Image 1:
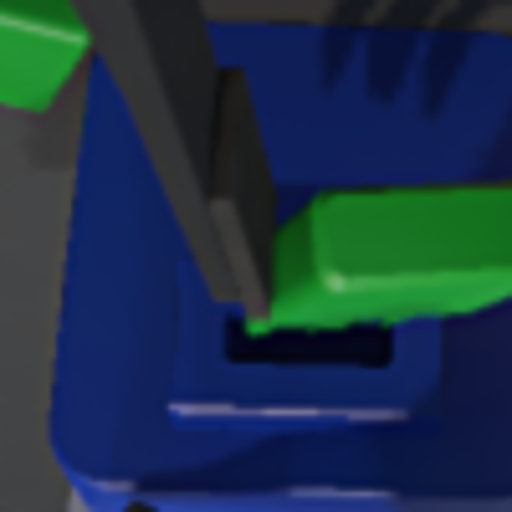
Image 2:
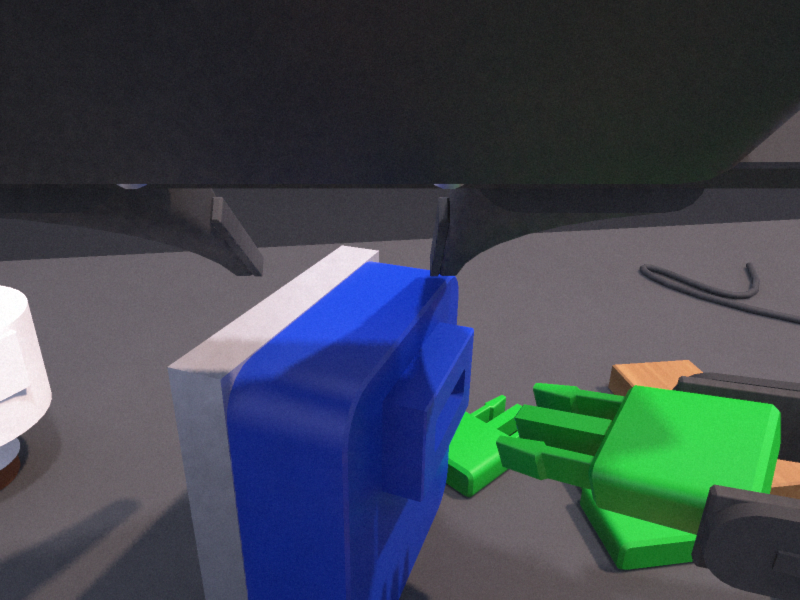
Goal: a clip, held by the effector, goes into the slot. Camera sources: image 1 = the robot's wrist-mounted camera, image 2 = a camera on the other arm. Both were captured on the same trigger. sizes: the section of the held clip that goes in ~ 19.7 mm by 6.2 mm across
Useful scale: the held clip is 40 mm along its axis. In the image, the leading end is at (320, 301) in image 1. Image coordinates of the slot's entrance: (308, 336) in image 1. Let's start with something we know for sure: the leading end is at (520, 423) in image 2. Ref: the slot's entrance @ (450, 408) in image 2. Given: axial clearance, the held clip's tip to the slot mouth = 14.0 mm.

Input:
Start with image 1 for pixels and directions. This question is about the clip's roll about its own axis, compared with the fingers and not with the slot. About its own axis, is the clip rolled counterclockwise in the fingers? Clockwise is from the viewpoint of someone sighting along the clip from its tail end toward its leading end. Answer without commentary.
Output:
Yes
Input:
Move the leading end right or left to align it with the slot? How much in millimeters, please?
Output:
1.5 mm left
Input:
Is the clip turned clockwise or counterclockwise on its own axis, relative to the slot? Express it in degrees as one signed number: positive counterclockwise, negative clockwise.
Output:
+10.1
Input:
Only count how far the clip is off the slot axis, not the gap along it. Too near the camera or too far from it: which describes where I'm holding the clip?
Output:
Too near the camera.
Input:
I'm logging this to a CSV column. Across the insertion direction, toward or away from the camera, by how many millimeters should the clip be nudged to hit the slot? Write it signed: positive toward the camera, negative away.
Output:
-1.2
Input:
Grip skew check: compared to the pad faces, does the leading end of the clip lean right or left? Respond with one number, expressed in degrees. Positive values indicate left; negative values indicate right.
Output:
+21.3
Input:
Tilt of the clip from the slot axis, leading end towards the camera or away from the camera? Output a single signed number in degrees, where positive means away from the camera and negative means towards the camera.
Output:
+13.9
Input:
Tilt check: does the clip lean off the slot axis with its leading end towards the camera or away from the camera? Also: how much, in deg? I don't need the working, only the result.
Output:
13.9° away
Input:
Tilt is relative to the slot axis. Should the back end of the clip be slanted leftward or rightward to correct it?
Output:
It should be slanted leftward.
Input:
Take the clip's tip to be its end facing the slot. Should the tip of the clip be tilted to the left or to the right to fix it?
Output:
The tip should be tilted to the right.
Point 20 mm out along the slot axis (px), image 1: (307, 270)
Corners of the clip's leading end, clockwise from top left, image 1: (242, 279), (391, 270), (397, 323), (247, 334)
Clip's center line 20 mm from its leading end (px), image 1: (374, 271)
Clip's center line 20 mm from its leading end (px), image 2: (628, 445)
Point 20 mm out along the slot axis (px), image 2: (553, 430)
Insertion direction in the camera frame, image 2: [-0.94, -0.16, 0.31]
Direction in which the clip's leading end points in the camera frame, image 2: [-0.78, -0.06, 0.62]
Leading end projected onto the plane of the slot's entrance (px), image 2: (449, 407)
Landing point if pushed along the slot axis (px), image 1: (320, 345)
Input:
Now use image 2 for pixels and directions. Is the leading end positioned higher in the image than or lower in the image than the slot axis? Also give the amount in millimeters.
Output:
0.1 mm higher
